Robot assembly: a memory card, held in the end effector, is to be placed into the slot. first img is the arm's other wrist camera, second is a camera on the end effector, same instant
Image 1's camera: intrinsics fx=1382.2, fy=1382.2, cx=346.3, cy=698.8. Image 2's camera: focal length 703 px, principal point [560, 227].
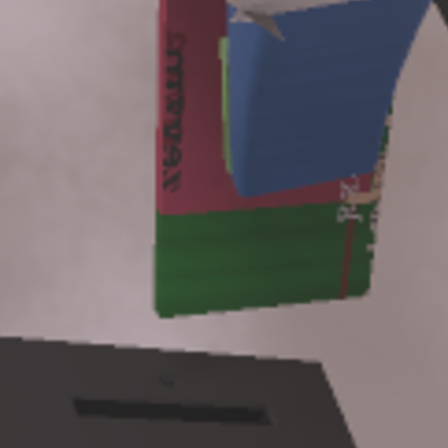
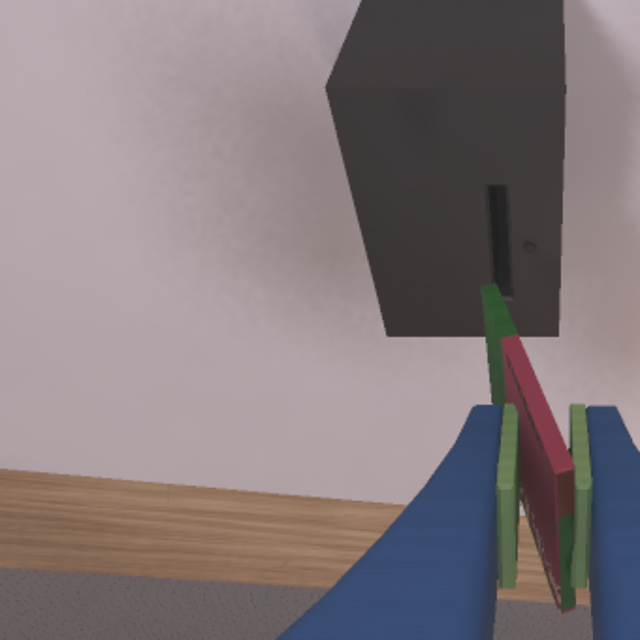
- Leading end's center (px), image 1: [263, 303]
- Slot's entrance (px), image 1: [177, 409]
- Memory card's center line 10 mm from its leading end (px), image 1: [270, 213]
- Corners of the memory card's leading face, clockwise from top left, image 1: [153, 310], [360, 288], [368, 297], [159, 319]
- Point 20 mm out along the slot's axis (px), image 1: [240, 278]
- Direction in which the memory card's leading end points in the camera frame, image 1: [-0.11, 0.73, 0.67]
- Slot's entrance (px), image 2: [500, 247]
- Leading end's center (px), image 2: [494, 352]
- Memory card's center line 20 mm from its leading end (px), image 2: [534, 460]
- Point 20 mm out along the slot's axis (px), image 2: [492, 353]
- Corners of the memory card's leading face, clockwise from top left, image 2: [480, 285], [495, 282], [506, 412], [492, 415]
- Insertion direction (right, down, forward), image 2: [-0.01, -0.69, 0.72]
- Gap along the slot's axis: 17.1 mm
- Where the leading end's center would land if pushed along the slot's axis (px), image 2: [500, 264]
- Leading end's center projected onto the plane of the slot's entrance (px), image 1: [208, 412]

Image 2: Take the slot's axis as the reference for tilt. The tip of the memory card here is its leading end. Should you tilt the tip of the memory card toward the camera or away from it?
toward

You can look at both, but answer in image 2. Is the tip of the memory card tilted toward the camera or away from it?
away

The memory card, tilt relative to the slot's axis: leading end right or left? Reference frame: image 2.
Left

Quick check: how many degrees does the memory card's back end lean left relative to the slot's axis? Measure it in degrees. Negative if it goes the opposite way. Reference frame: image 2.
-16

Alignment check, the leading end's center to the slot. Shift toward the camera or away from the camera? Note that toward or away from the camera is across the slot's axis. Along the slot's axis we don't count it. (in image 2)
Toward

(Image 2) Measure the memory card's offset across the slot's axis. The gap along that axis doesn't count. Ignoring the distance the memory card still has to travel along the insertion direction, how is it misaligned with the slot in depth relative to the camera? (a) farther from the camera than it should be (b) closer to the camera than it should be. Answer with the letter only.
a
